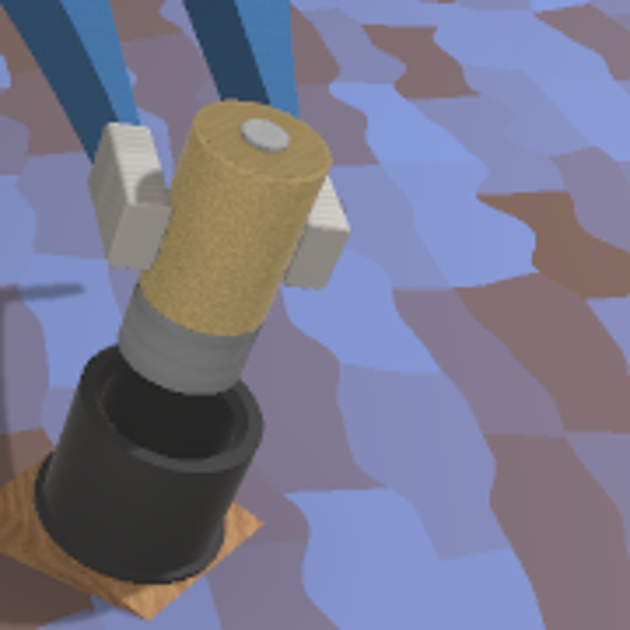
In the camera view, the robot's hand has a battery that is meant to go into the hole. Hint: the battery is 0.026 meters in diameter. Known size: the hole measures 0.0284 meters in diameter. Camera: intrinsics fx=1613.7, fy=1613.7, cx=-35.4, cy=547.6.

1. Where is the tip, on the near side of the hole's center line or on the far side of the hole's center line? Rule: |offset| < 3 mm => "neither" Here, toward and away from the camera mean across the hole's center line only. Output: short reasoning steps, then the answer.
Tip at (179, 352), hole at (172, 403)
Gap along the axis ≈ 8.9 mm
Pushed straight in, it lands at (166, 385)
Its miss has a component of 15.3 px to the far side
Scale that way ≈ 3.09 px/mm
Offset = 15.3 / 3.09 = 5.0 mm
=> Far side
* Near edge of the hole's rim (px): (155, 446)
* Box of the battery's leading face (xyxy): [117, 311, 241, 396]
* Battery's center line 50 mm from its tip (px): (263, 138)
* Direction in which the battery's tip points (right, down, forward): [-0.21, 0.68, 0.70]
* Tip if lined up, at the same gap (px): (185, 371)
